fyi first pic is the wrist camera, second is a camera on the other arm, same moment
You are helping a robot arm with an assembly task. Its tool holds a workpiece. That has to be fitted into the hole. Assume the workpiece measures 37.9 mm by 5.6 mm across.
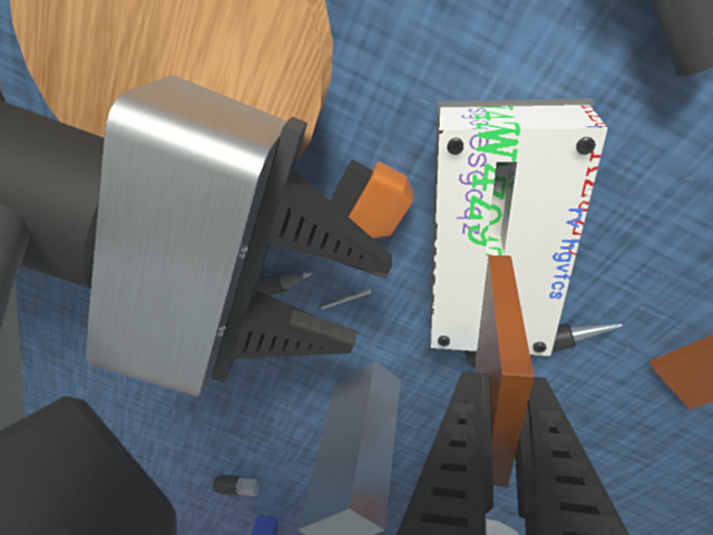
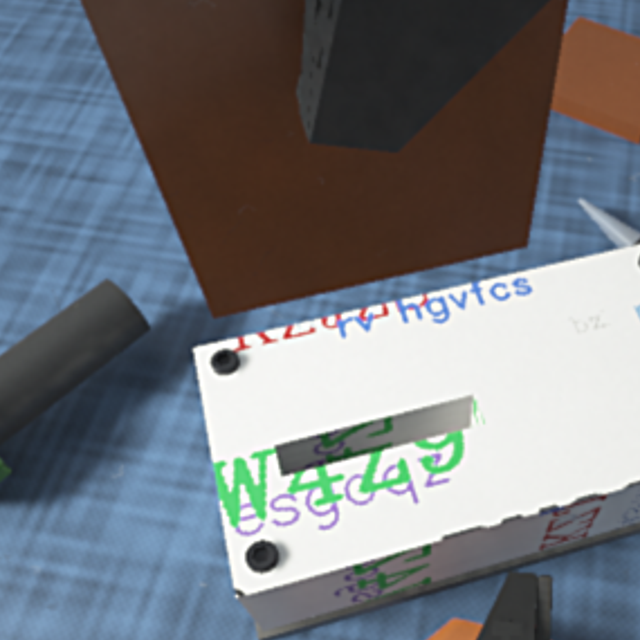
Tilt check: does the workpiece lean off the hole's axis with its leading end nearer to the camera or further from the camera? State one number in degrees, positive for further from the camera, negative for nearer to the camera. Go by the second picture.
0
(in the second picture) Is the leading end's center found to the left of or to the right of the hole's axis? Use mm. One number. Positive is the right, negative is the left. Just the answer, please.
1
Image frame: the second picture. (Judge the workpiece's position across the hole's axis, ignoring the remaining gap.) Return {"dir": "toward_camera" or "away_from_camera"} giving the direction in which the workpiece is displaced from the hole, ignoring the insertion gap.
{"dir": "toward_camera"}
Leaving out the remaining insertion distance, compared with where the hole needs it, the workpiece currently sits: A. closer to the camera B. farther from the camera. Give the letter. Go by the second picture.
A
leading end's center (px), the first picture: (491, 312)
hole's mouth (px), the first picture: (500, 212)
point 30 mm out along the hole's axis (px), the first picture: (508, 258)
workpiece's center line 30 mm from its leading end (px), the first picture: (501, 401)
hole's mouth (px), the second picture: (380, 434)
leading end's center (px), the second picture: (369, 265)
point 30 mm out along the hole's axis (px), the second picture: (369, 343)
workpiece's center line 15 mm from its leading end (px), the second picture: (359, 168)
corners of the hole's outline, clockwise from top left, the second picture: (273, 444), (474, 393), (485, 424), (280, 477)
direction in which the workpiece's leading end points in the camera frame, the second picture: [0.00, 0.49, 0.87]
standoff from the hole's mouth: 56 mm
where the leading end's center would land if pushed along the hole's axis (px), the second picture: (390, 466)
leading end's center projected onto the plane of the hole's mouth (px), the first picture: (480, 212)
